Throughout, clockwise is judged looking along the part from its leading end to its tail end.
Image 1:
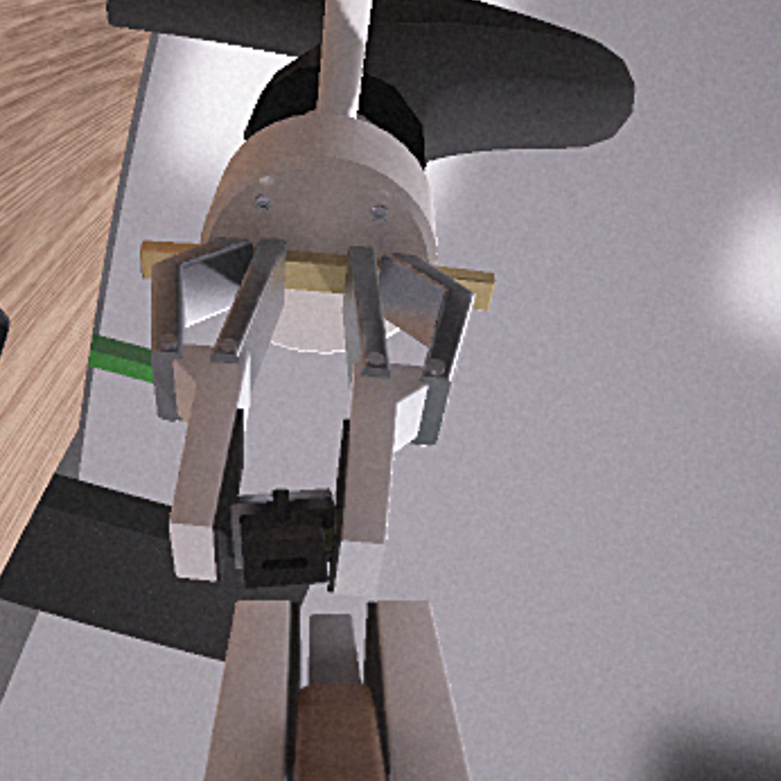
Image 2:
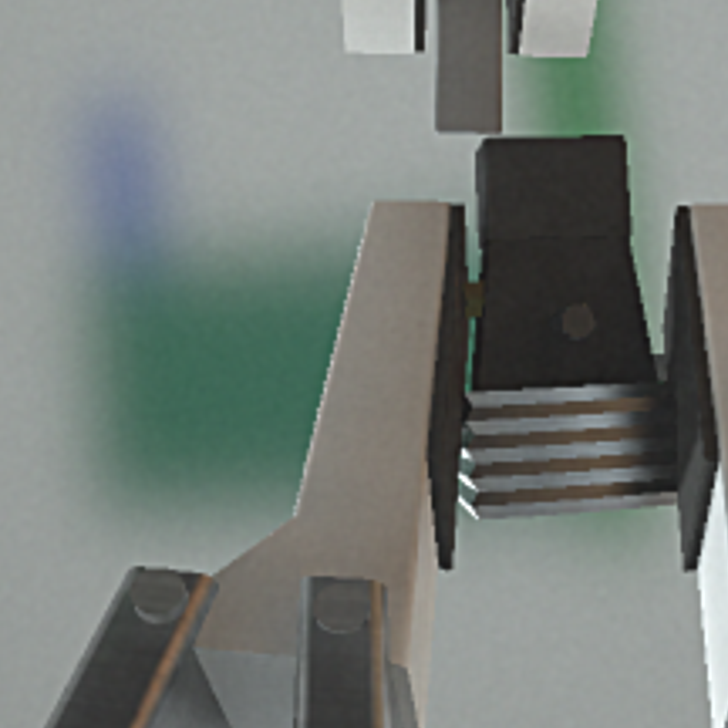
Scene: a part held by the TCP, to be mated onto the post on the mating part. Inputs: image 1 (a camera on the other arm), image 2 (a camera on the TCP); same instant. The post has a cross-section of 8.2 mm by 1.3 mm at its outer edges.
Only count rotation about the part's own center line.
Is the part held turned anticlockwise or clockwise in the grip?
Anticlockwise
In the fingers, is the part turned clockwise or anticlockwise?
Anticlockwise
